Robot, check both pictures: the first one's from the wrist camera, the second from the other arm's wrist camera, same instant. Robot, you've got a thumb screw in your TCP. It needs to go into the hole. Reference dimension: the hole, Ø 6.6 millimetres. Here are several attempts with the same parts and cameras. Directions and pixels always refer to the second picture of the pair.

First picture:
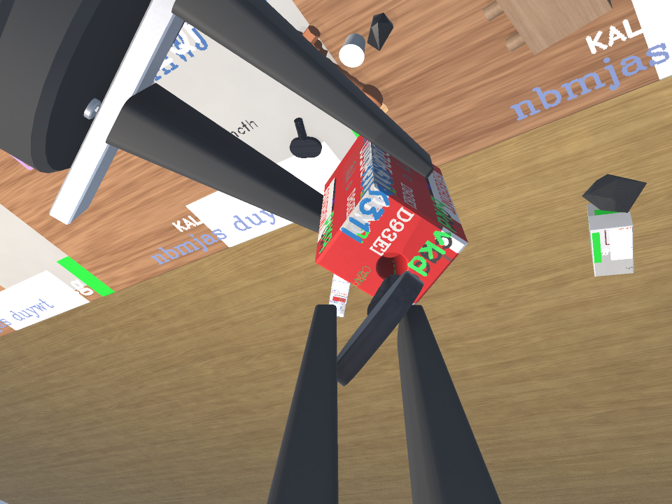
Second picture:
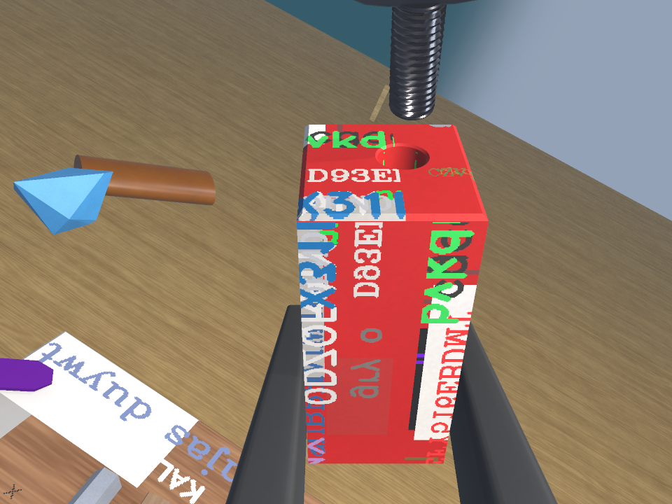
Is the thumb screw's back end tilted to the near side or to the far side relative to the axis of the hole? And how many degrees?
Near side, 17°
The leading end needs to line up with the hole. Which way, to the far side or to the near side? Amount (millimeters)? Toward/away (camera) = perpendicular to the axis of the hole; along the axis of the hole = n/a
Near side, 1.1 mm
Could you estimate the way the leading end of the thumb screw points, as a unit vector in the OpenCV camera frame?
[0.04, 0.57, 0.82]

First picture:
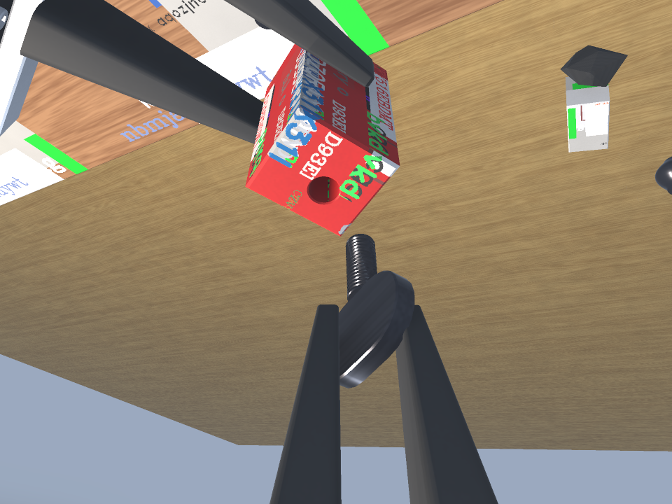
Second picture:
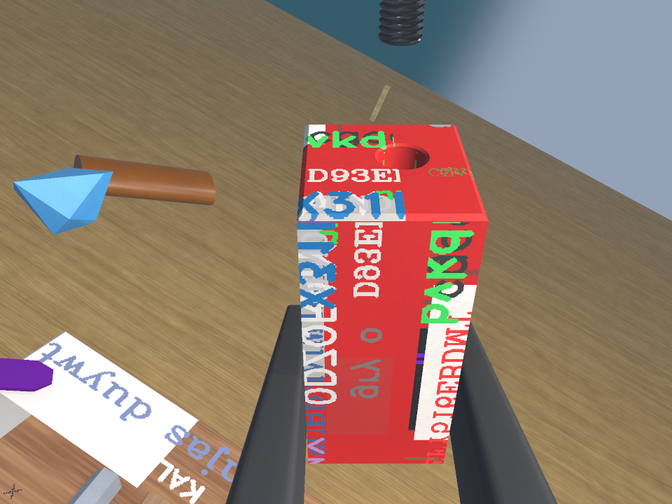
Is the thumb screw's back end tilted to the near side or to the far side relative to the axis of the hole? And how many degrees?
Far side, 1°
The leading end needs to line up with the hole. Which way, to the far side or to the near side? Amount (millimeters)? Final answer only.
Near side, 8.7 mm
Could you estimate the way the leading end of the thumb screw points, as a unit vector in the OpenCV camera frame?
[0.01, 0.80, 0.60]

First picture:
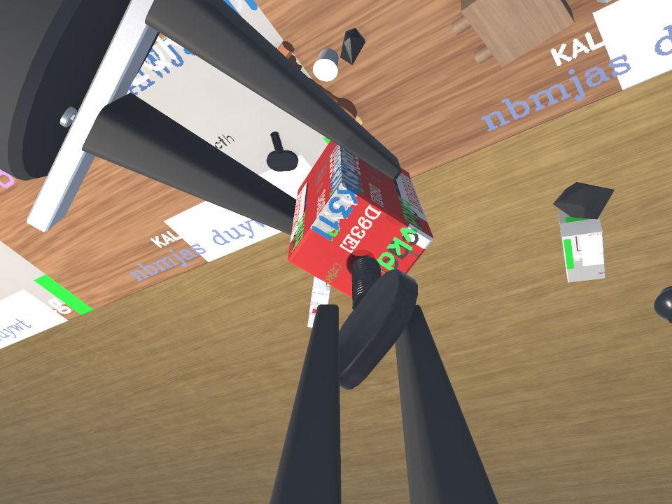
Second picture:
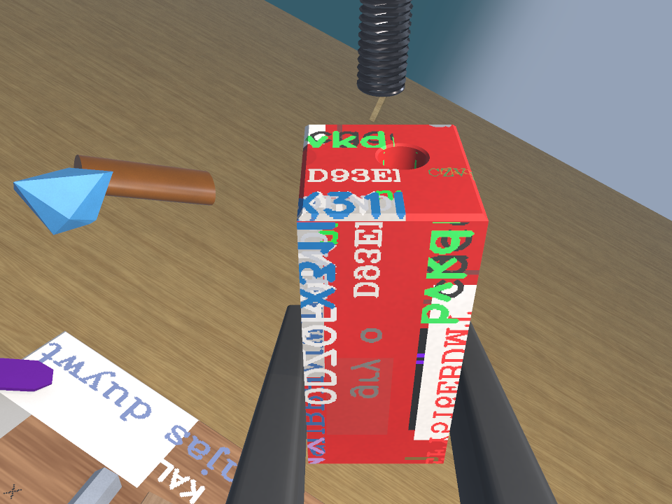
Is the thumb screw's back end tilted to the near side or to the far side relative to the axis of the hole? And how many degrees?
Near side, 1°
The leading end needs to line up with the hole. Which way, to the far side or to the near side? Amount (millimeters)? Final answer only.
Far side, 2.3 mm
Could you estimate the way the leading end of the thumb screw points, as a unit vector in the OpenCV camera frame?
[-0.01, 0.78, 0.63]

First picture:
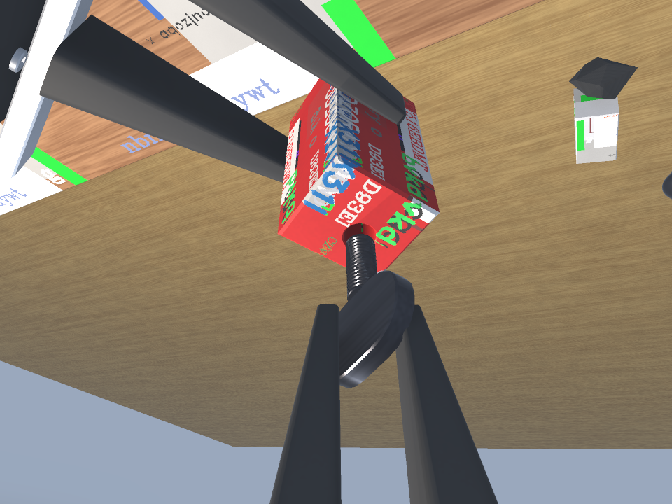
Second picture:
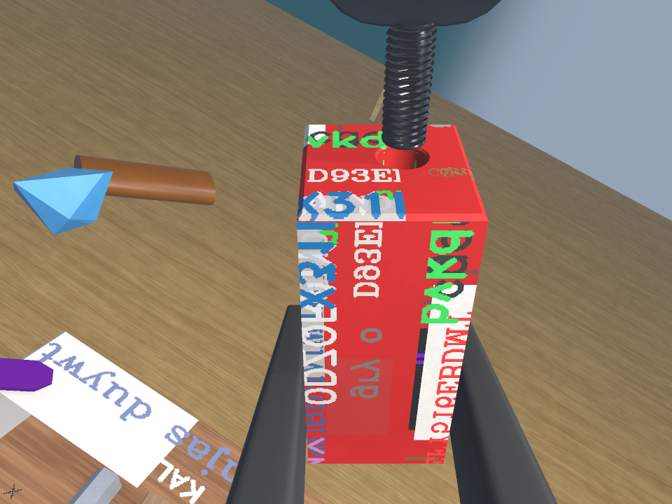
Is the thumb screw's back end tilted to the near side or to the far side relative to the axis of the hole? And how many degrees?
0°
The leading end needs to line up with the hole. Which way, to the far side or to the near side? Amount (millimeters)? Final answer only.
0.0 mm
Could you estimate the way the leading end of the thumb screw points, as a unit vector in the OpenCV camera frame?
[0.00, 0.79, 0.61]

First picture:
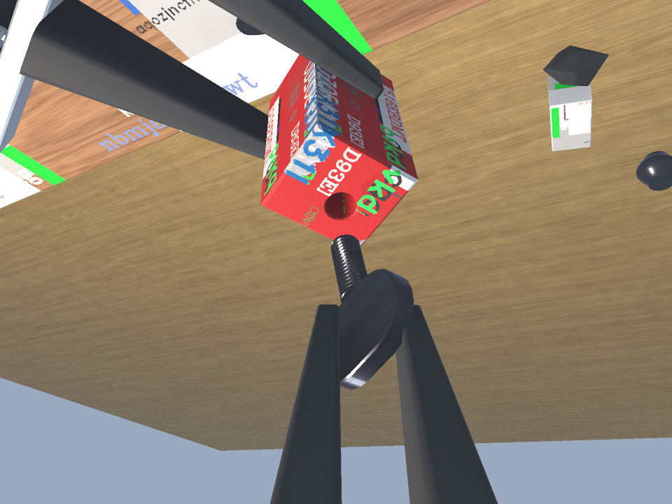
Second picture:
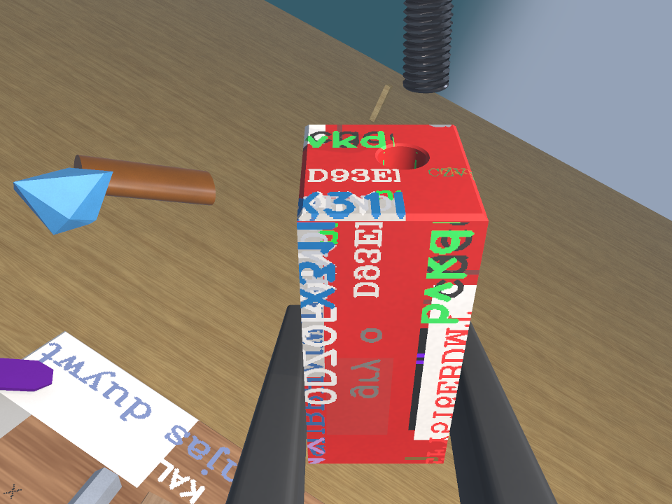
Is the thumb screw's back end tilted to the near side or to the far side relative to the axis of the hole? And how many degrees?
Far side, 4°
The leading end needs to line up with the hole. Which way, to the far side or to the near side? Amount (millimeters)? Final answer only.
Near side, 2.4 mm
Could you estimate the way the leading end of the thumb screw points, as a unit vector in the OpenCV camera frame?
[0.05, 0.83, 0.56]

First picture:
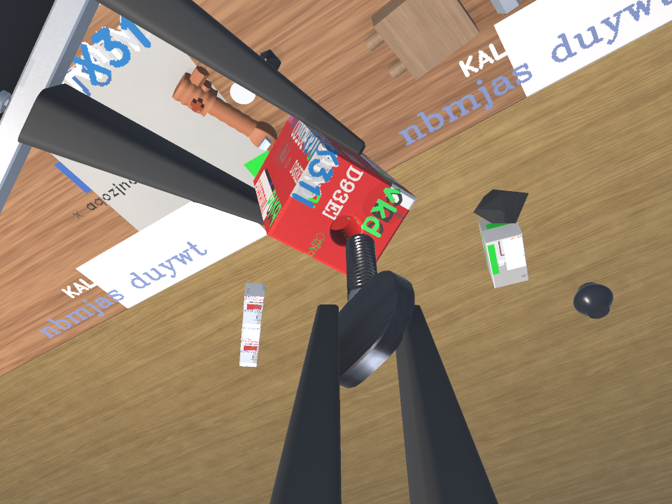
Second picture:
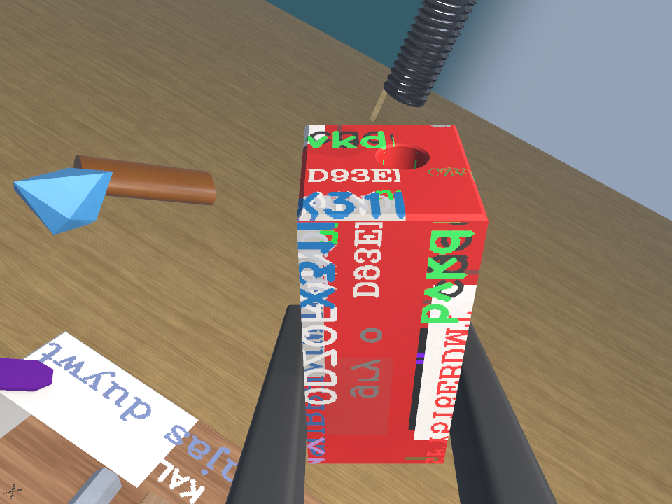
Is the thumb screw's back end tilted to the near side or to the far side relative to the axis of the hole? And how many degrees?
Far side, 4°
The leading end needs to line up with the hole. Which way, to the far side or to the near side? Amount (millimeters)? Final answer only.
Near side, 1.2 mm
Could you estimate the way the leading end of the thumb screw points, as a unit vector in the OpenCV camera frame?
[-0.37, 0.75, 0.55]
